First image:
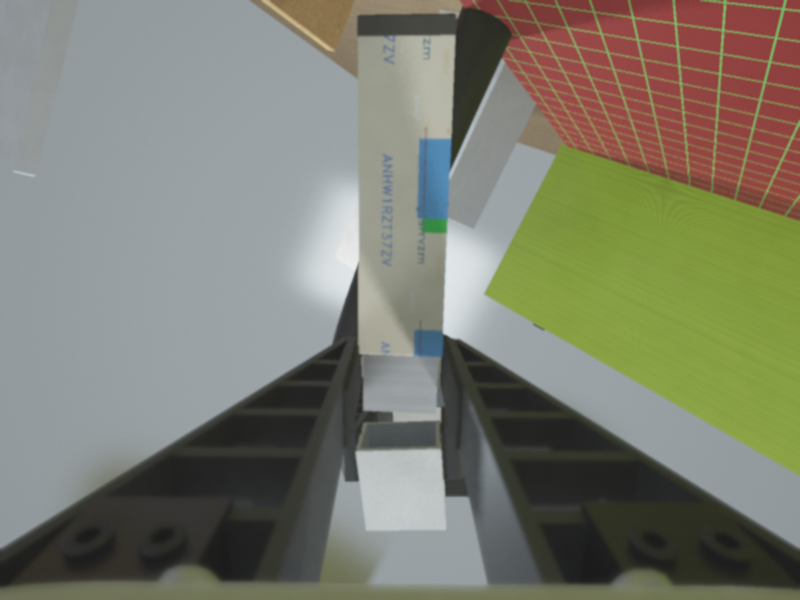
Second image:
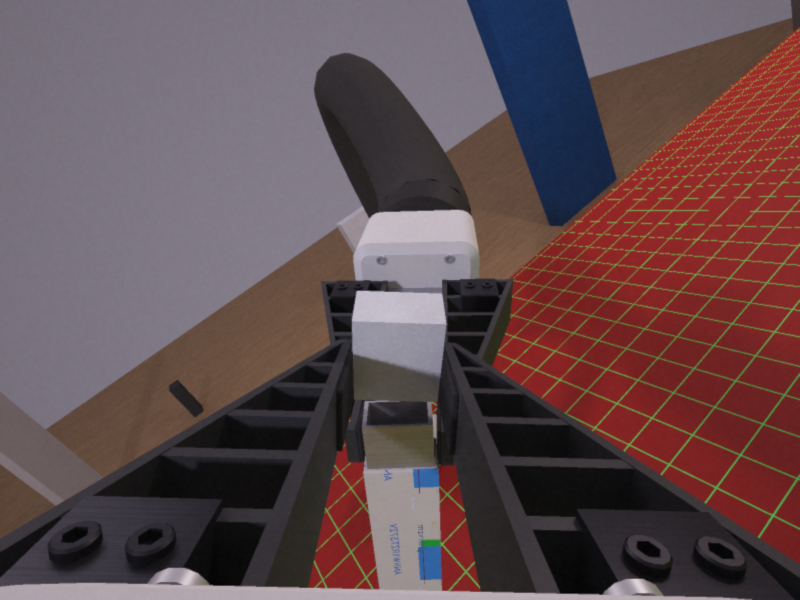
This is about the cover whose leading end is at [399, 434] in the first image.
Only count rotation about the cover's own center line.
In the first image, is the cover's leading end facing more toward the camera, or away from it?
Toward
